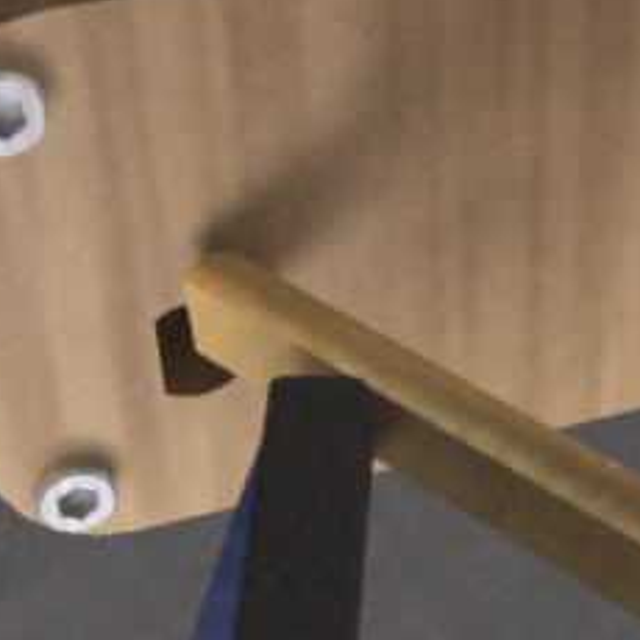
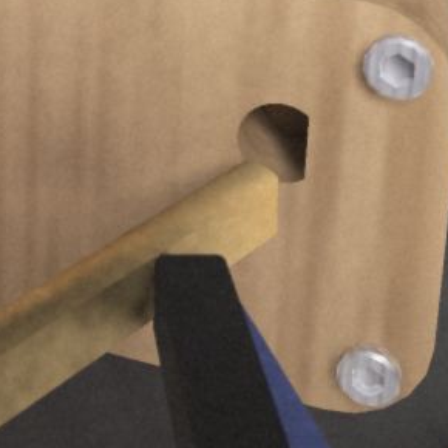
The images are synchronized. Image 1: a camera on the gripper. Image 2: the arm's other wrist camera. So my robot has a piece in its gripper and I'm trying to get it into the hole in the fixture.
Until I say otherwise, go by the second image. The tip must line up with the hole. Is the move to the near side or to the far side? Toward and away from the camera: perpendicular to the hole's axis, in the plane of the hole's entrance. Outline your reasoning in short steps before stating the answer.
The second image: tip at (259, 197), hole at (279, 143)
The first image: tip at (213, 301), hole at (195, 350)
Let g be the gap along the axis, d the offset away from the second image's camera, and s the offset to the right in the second image
s ≈ 0.0 mm
In the second image it looks 5.5 mm out along the axis: 0.44 g + 0.9 d = 5.5
In the first image it looks -2.6 mm out along the axis: 0.63 g - 0.7 d - 0.34 s = -2.6
Solving: g = 1.7 mm, d = 5.3 mm
Final answer: Near side
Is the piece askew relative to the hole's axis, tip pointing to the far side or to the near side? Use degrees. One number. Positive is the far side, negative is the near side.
-11
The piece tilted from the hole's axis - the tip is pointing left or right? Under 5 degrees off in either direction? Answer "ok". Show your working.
Tip at (259, 197)
30 mm back along its center line: (28, 347)
If it were straight, that would be at (185, 396)
The difference has a component of 169.8 px left
At about 13.93 px/mm, that's 169.8 / 13.93 = 12.2 mm
Its back end leans asin(12.2 / 30) = 24° that way, so its tip points right
Final answer: Right
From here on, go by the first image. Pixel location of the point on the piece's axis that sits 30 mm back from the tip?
(540, 490)
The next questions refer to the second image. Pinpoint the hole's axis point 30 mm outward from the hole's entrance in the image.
(213, 322)
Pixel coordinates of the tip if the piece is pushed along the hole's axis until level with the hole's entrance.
(262, 189)
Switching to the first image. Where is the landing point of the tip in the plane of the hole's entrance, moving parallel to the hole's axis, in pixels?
(206, 287)
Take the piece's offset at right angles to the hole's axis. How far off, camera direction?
4.7 mm too close to the camera.
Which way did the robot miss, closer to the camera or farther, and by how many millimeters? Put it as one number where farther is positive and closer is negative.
-4.7 mm
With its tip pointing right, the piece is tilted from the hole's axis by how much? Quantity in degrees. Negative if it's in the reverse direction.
-26
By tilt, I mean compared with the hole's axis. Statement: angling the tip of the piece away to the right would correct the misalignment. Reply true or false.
true
